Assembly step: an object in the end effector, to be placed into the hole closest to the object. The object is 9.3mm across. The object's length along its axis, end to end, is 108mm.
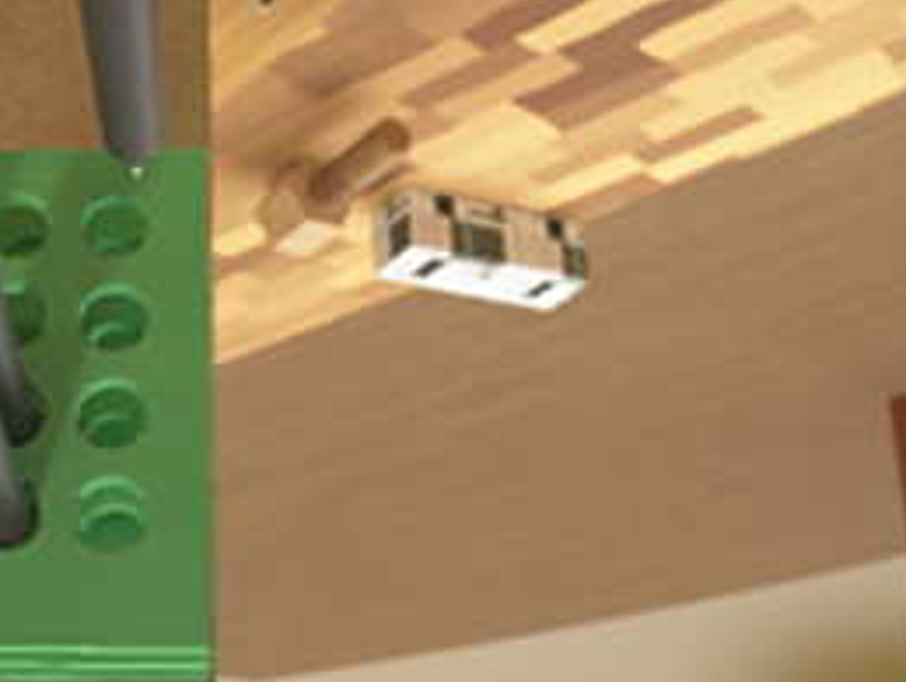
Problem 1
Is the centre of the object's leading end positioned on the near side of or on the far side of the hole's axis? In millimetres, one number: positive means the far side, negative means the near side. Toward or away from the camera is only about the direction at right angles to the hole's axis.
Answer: -3.7
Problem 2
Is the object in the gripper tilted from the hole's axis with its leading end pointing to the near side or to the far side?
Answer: far side
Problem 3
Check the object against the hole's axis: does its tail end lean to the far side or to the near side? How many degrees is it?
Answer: near side, 11°
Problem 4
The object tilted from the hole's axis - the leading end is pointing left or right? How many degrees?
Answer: right, 1°
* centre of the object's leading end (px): (137, 170)
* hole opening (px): (114, 225)
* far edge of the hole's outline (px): (112, 194)
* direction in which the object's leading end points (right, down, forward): [0.03, 0.21, 0.98]
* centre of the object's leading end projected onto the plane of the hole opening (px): (141, 241)
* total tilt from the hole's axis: 11°
